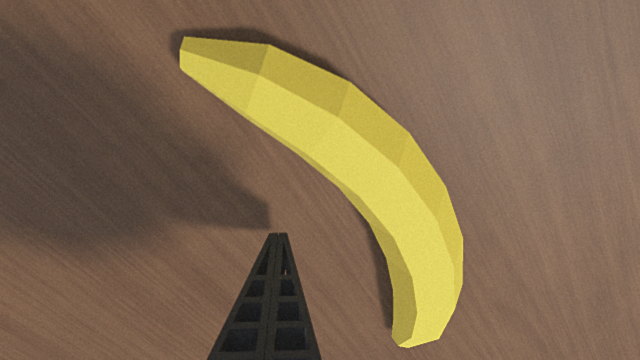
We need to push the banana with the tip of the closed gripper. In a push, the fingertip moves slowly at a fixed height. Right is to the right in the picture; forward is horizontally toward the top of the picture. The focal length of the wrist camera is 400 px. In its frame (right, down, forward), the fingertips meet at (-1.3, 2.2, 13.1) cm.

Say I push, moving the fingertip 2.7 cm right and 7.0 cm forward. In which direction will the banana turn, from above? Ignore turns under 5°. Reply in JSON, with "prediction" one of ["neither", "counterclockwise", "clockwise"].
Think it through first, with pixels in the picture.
The push goes from (279, 245) to (376, 20).
In the picture, it goes mostly up.
The center of mass is at (384, 213).
The push's line passes left of the center of mass.
Pushing up, left of the center of mass, turns it clockwise.
Answer: {"prediction": "clockwise"}

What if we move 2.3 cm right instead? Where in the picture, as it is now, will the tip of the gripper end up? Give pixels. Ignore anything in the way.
(348, 244)

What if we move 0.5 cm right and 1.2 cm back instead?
(296, 272)

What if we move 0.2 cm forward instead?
(278, 240)

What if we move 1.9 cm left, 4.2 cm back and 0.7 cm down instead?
(238, 315)
